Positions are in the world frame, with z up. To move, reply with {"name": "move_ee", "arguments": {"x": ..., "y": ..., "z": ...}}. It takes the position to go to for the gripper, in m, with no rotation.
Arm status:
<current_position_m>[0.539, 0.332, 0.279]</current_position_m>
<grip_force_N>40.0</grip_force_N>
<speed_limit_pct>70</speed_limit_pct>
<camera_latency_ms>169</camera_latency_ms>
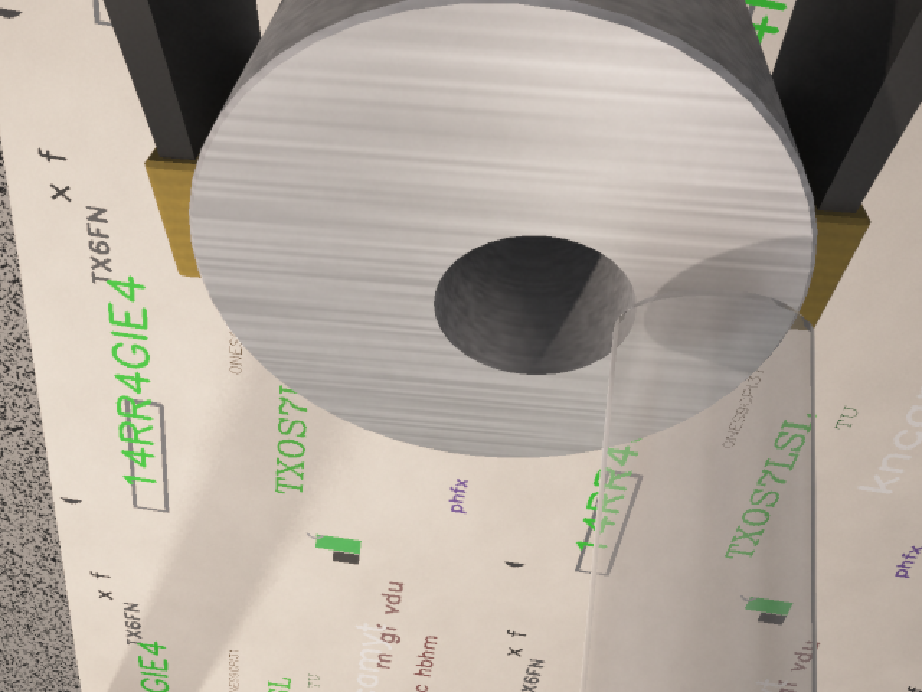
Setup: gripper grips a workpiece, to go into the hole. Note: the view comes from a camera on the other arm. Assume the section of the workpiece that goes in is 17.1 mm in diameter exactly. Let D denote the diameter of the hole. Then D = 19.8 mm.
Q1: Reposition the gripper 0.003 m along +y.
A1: {"name": "move_ee", "arguments": {"x": 0.539, "y": 0.335, "z": 0.279}}
